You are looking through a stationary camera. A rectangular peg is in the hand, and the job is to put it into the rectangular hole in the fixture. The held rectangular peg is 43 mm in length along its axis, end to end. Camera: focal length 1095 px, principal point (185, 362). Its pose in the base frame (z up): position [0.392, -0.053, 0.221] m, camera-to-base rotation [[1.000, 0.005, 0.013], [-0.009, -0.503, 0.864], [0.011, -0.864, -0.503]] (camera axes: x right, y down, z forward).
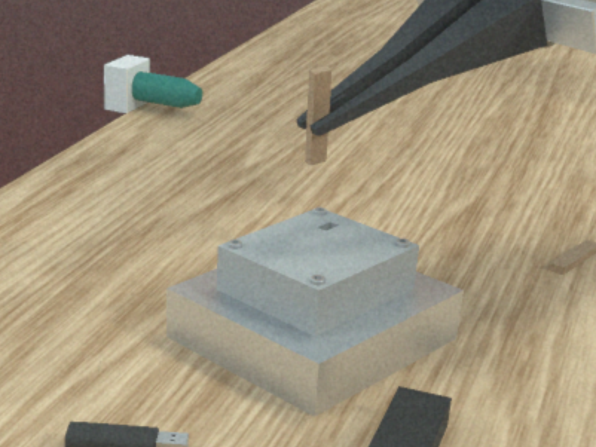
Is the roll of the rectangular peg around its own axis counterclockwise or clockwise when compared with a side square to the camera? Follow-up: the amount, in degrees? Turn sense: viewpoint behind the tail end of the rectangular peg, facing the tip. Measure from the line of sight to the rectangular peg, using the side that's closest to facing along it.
Hard to tell from this view: probably between 30° counterclockwise and 65° counterclockwise. A closer look or another angle would help.
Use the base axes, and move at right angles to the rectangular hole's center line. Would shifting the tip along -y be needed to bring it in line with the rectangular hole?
no
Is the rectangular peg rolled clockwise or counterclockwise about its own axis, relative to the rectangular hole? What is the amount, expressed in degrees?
Can't tell exactly from this view: probably between 41° clockwise and 6° clockwise. I'd look again from closer, or from another side.
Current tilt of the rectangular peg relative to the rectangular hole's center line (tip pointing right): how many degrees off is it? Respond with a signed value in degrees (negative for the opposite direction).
+1
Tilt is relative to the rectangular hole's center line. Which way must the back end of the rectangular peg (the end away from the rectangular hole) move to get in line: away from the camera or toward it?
Away from the camera
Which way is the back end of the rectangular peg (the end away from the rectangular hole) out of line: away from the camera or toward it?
Toward it
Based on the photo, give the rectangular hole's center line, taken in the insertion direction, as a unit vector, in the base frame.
[0.00, 0.00, -1.00]
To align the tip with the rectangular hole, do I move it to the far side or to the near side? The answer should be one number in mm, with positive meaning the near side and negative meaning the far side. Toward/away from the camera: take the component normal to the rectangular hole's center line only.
-12
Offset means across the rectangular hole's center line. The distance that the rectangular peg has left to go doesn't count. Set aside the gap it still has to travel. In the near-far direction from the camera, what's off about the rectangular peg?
It's too near the camera.
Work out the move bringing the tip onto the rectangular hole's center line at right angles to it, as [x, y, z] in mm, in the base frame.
[9.5, 10.3, 0.0]
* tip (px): (315, 161)
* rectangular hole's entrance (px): (328, 226)
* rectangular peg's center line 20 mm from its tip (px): (317, 120)
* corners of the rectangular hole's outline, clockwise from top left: (316, 227), (330, 221), (339, 225), (325, 230)
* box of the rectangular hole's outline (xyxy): [316, 221, 339, 230]
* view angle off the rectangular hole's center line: 67°
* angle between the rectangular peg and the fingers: 74°
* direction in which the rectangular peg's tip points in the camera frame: [0.03, 0.79, 0.62]
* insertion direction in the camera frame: [-0.01, 0.86, 0.50]
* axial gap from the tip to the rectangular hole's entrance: 35 mm
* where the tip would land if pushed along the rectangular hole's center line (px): (310, 235)
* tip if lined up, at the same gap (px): (334, 154)
